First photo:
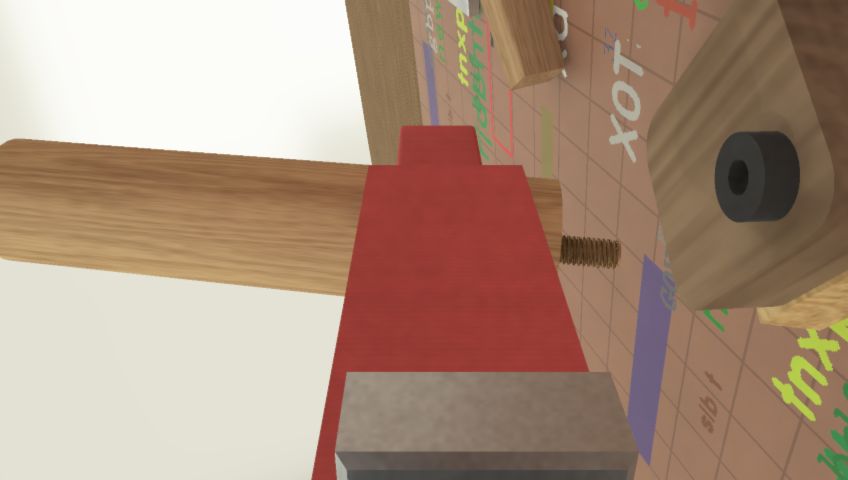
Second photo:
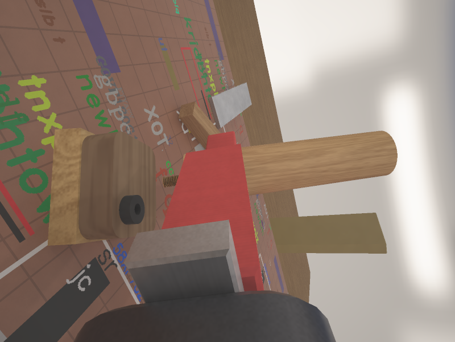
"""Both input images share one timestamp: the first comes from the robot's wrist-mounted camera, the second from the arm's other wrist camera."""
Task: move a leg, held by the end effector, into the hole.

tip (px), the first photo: [617, 254]
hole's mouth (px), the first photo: [738, 177]
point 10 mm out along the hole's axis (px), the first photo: [687, 178]
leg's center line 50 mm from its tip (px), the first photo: [363, 231]
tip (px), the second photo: [163, 182]
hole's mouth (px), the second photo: [137, 209]
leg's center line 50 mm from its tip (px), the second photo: [255, 170]
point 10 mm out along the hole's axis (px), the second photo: [153, 208]
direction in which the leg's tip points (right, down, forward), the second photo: [-0.99, 0.13, -0.01]
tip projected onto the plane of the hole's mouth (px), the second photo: [128, 185]
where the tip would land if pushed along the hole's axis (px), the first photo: [717, 250]

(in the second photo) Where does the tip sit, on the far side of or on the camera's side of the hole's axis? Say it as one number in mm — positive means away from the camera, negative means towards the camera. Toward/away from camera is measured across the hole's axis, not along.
-8.1

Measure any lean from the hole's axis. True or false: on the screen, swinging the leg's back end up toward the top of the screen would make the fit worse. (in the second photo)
True

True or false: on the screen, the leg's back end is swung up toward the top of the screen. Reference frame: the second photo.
True

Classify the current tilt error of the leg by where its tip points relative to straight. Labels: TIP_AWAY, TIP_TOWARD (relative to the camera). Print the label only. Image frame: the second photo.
TIP_TOWARD

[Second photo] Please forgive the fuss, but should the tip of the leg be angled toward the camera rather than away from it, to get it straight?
No

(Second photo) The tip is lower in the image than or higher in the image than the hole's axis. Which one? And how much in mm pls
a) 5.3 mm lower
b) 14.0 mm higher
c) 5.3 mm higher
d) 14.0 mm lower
b

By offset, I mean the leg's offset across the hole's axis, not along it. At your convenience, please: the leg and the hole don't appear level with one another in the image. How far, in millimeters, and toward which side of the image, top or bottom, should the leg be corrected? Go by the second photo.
Toward the bottom, 14.0 mm
